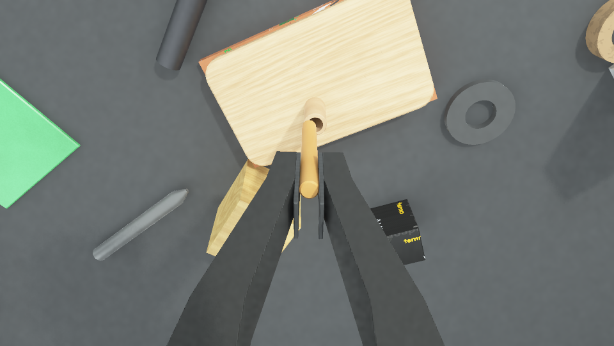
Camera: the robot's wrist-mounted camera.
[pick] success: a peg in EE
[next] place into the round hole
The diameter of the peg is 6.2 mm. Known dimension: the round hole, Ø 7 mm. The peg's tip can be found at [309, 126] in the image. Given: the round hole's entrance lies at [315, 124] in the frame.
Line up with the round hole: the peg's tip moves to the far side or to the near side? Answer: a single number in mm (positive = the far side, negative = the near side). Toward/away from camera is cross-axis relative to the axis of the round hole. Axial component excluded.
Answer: -1
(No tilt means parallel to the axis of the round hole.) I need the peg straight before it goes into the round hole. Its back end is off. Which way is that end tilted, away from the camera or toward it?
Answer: Toward the camera.
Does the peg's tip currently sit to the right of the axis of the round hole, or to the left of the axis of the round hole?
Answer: left
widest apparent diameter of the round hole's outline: 16 px
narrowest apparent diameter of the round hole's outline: 15 px
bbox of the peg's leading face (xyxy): [303, 120, 314, 132]
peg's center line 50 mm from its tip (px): [309, 173]
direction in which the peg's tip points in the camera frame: [0.00, -0.42, 0.91]
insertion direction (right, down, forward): [0.01, -0.46, 0.89]
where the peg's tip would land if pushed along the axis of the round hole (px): [309, 126]
